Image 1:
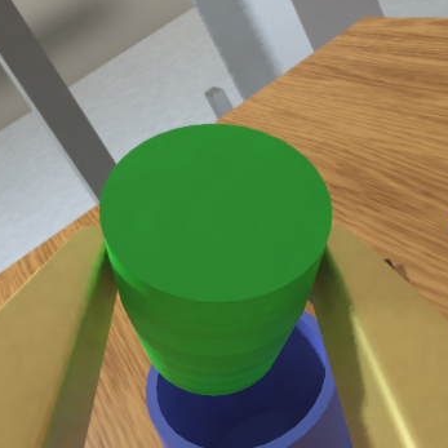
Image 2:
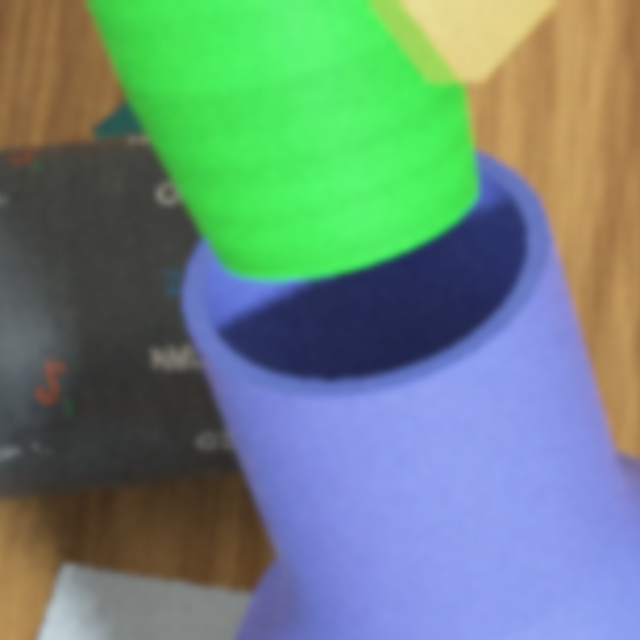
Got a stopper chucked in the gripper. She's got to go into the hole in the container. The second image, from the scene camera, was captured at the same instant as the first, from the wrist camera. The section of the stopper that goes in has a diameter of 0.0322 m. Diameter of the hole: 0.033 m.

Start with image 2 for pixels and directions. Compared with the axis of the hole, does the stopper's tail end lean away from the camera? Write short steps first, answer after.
Leading end at [348, 221]
20 mm back along its center line: [283, 26]
If it were straight, that would be at [293, 59]
The difference has a component of 46.2 px away from the camera
At about 6.61 px/mm, that's 46.2 / 6.61 = 7.0 mm
Its tail end leans asin(7.0 / 20) = 20° that way, so its leading end points toward the camera
Answer: yes

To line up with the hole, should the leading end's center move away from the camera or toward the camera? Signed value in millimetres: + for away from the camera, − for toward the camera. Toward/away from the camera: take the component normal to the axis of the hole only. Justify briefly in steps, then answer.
Image 2: leading end at [348, 221], hole at [366, 265]
Image 1: leading end at [212, 326], hole at [238, 369]
Let g be the gap along the axis, d the offset away from image 2's camera, and s the offset to the right in image 2
s ≈ -0.3 mm
In image 2 it looks 4.5 mm out along the axis: 0.77 g + 0.64 d = 4.5
In image 1 it looks 8.8 mm out along the axis: 0.66 g - 0.62 d - 0.43 s = 8.8
Solving: g = 9.3 mm, d = -4.1 mm
Answer: 4.1
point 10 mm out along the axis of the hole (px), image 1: [226, 333]
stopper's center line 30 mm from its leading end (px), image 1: [214, 226]
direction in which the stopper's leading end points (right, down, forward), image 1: [0.00, 0.72, 0.69]
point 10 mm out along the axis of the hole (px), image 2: [340, 188]
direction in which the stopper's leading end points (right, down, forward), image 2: [0.21, 0.82, 0.54]
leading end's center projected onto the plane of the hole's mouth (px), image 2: [372, 291]
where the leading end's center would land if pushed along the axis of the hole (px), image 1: [223, 359]
